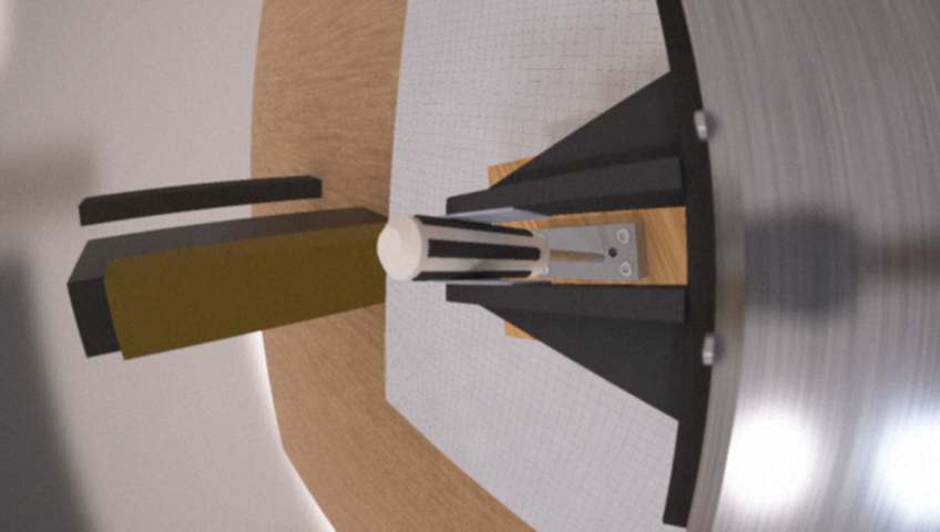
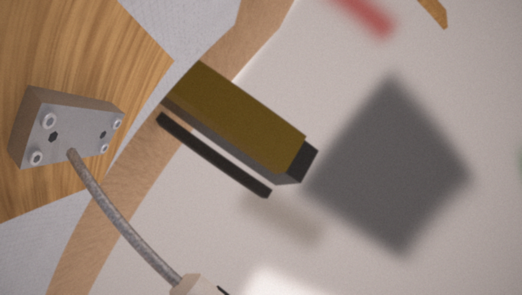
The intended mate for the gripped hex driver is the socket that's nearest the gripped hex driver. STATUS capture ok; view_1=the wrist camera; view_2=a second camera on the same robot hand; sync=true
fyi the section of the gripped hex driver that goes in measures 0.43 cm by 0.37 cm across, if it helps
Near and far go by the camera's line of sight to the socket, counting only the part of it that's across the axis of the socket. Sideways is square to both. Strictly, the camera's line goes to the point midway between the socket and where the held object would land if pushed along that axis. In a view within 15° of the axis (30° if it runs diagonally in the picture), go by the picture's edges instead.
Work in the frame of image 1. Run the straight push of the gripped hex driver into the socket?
No. Tilt the gripped hex driver's back end 7° toward the bottom of the picture and 10° away from the viewer, pivoting on its tip. Turn it 20° clockwise, as seen from its back end. Move the gripped hex driver 1.1 mm toward the top of the picture and 0.6 mm toward the viewer. Then slide it straight in.

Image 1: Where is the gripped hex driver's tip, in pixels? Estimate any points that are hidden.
(601,258)

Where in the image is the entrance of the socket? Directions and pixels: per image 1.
(612,252)

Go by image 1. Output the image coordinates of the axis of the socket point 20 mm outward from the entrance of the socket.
(591,258)

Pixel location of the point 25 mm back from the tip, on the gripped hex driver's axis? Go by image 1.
(577,256)

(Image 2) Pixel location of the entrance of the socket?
(53,136)

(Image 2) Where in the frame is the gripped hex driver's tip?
(70,151)

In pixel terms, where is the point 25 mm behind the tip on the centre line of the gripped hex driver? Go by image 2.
(107,207)

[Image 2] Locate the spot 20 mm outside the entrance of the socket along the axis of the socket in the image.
(84,170)

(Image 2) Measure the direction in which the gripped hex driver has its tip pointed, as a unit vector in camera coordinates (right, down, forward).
[-0.71, -0.70, 0.03]

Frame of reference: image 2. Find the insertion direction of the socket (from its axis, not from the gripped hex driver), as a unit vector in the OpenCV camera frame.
[-0.81, -0.58, -0.10]

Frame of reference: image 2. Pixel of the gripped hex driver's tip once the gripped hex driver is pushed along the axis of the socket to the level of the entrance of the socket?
(54,134)

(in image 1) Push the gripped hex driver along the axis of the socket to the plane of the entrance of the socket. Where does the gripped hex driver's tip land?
(612,254)
